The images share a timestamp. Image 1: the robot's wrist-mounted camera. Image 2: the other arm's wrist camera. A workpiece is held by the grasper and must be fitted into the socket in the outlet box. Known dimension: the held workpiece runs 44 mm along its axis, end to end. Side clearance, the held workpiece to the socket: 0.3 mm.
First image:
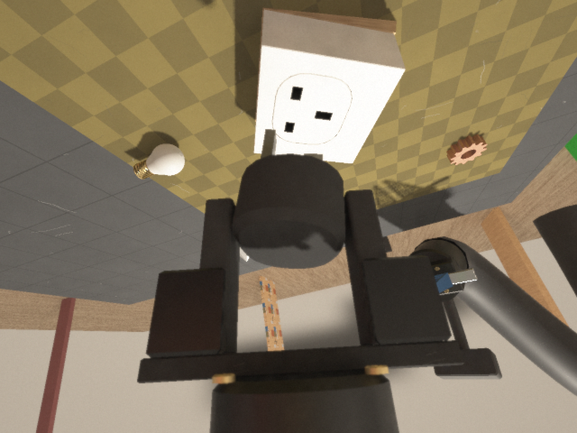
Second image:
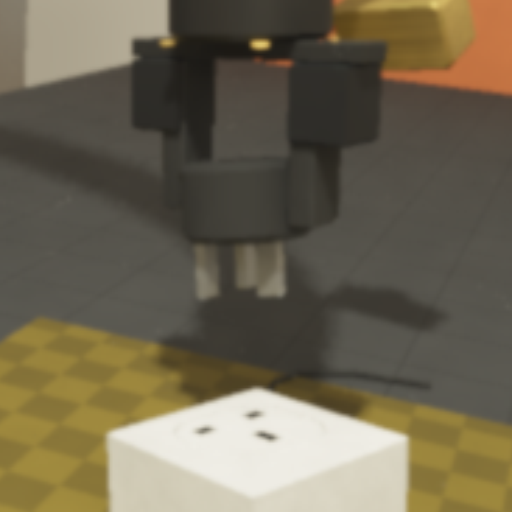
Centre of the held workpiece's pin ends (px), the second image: x=251, y=293
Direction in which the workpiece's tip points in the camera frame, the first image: [0.07, -0.87, 0.49]
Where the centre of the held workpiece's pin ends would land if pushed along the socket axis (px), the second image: x=252, y=413
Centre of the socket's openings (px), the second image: x=249, y=429
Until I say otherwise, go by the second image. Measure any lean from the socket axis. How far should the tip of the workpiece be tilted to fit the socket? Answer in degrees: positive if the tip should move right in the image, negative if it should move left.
-2°
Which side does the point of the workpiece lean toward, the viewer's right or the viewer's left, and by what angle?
The viewer's right, 2°
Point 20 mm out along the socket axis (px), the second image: x=249, y=369
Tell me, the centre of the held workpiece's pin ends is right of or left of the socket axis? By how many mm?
Right, 1.0 mm
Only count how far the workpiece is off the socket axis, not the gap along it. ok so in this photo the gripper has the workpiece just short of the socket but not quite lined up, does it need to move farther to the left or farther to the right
farther to the left
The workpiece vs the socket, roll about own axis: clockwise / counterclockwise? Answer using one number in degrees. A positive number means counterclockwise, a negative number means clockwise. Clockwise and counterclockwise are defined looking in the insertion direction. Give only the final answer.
+11
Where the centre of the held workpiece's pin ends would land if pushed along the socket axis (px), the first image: x=294, y=91
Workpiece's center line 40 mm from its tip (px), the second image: x=246, y=170
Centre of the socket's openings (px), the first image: x=310, y=114
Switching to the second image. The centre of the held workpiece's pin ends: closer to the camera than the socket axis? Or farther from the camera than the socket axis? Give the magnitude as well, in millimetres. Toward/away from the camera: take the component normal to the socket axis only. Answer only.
Farther, 16.0 mm
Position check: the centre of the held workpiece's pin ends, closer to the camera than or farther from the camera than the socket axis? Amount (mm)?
Farther, 16.0 mm
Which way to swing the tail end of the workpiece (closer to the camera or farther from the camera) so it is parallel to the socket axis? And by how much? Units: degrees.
Closer, 4 degrees
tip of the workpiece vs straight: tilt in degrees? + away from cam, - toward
-4°
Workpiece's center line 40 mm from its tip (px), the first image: x=289, y=239
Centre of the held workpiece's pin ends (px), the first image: x=295, y=155
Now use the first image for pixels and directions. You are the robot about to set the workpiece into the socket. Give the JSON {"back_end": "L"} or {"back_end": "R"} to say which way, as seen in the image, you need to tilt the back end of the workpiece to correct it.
{"back_end": "R"}
